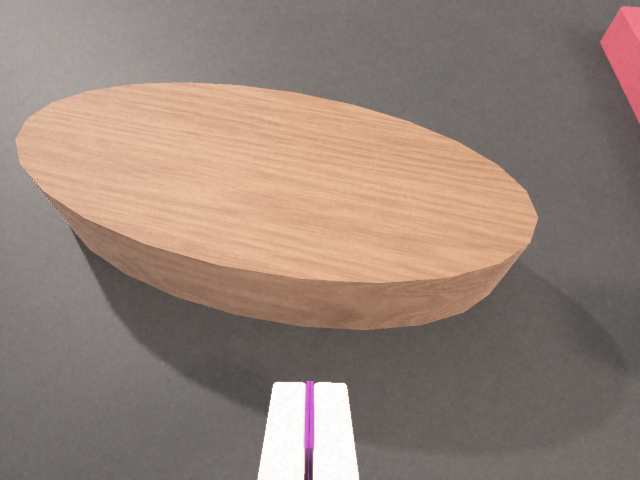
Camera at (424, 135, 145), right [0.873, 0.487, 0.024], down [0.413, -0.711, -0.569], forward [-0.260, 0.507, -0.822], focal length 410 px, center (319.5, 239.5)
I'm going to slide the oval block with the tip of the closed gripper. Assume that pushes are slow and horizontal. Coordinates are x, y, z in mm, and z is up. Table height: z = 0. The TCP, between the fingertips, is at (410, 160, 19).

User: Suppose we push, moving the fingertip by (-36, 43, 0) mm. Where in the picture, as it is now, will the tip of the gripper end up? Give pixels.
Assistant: (283, 248)

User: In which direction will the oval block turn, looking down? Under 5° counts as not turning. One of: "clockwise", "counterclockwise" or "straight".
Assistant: straight

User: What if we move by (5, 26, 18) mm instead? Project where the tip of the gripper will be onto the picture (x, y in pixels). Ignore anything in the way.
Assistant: (371, 318)

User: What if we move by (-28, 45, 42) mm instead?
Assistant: (304, 171)

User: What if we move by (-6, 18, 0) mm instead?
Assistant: (322, 345)

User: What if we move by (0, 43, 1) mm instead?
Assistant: (372, 289)
